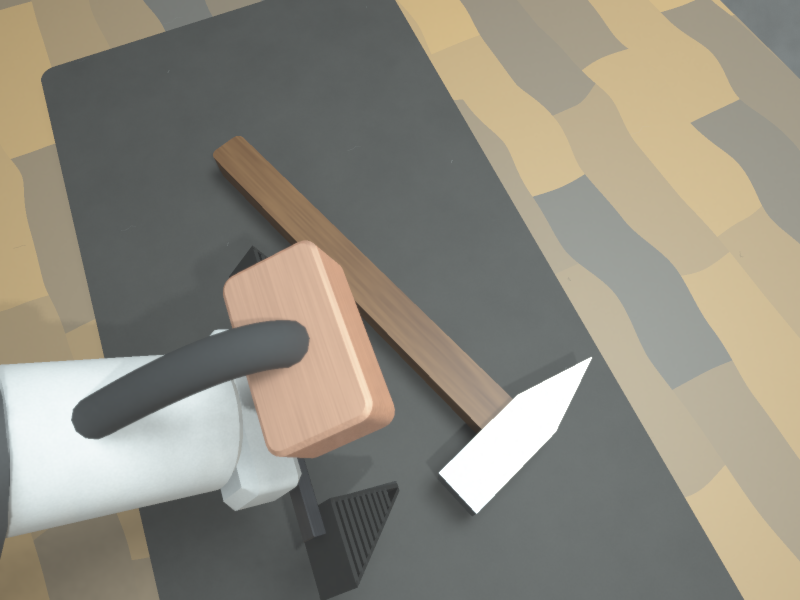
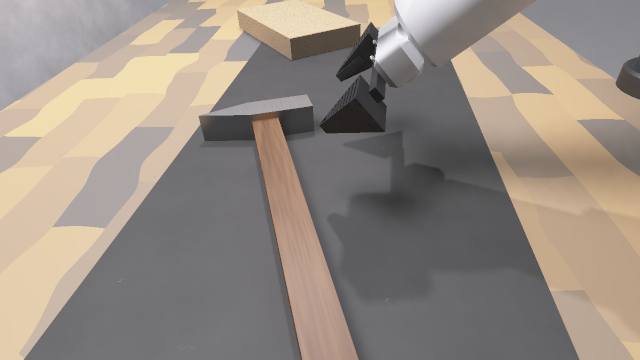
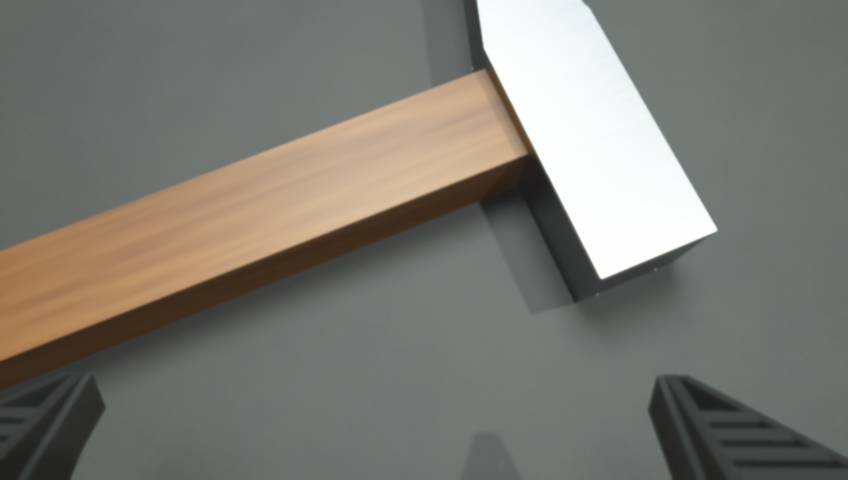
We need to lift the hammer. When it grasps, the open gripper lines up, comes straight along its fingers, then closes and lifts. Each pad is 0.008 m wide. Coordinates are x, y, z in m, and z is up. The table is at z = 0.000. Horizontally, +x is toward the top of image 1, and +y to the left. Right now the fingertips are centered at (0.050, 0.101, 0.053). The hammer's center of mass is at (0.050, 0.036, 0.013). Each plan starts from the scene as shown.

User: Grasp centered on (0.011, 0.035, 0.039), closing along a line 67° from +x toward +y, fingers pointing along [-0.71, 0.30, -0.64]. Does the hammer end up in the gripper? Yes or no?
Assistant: No

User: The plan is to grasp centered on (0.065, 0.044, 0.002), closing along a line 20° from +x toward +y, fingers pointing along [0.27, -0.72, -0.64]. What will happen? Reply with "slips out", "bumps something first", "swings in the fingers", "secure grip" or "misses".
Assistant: bumps something first

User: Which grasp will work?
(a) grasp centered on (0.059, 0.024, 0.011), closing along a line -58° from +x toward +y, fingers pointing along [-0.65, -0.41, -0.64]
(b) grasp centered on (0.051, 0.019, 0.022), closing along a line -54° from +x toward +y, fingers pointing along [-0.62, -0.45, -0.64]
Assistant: (a)
